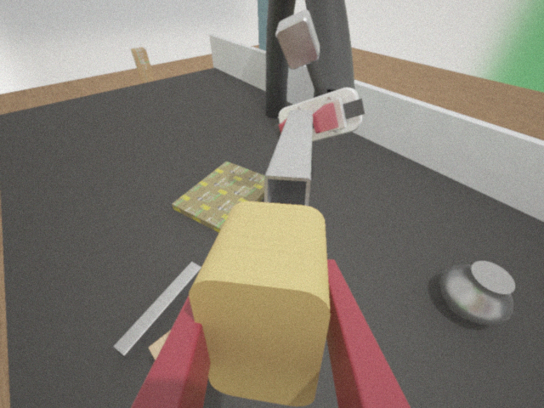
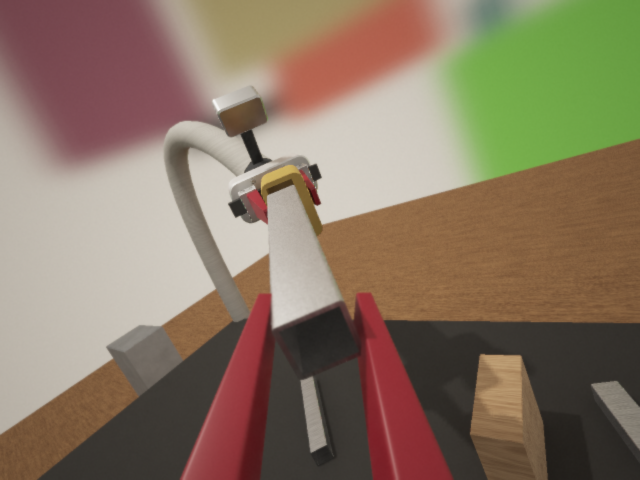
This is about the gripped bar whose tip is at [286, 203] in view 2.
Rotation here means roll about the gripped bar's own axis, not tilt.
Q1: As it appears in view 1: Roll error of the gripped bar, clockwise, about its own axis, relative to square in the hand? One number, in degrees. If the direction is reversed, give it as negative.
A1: 21
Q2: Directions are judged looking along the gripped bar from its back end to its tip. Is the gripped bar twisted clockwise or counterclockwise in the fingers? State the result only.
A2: Counterclockwise
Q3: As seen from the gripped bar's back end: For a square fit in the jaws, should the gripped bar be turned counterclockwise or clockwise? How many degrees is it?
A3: Clockwise, 21 degrees
